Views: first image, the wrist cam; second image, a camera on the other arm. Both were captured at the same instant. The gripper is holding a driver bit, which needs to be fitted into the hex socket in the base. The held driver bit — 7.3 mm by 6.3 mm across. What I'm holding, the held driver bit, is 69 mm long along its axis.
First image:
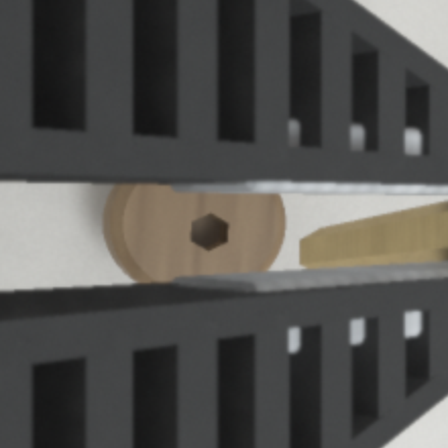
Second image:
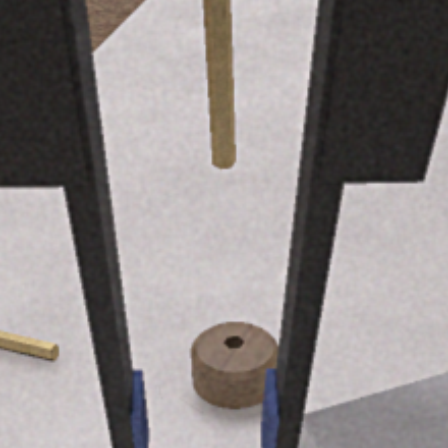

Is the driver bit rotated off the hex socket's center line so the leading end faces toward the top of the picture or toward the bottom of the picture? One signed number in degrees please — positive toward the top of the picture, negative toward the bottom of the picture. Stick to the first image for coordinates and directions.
-4
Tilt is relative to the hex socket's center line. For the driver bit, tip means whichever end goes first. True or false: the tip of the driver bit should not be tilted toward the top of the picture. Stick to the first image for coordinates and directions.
False
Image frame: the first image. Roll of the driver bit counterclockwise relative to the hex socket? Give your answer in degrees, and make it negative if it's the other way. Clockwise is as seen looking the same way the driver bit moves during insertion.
4
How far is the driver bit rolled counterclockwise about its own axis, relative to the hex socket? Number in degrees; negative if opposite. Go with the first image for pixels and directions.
4
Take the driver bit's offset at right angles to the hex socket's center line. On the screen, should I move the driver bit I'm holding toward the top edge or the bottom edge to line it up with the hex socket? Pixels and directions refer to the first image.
top
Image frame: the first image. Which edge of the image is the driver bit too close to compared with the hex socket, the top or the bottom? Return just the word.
bottom
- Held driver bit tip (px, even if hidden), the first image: (320, 251)
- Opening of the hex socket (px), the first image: (209, 232)
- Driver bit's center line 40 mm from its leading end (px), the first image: (416, 237)
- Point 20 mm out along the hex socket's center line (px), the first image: (230, 234)
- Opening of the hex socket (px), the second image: (233, 342)
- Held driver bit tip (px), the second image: (224, 164)
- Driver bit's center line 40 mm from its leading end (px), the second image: (217, 23)
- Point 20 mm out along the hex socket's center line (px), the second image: (233, 296)
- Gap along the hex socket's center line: 66.2 mm
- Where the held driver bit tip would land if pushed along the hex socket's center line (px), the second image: (225, 337)
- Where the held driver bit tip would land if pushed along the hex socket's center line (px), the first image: (230, 240)
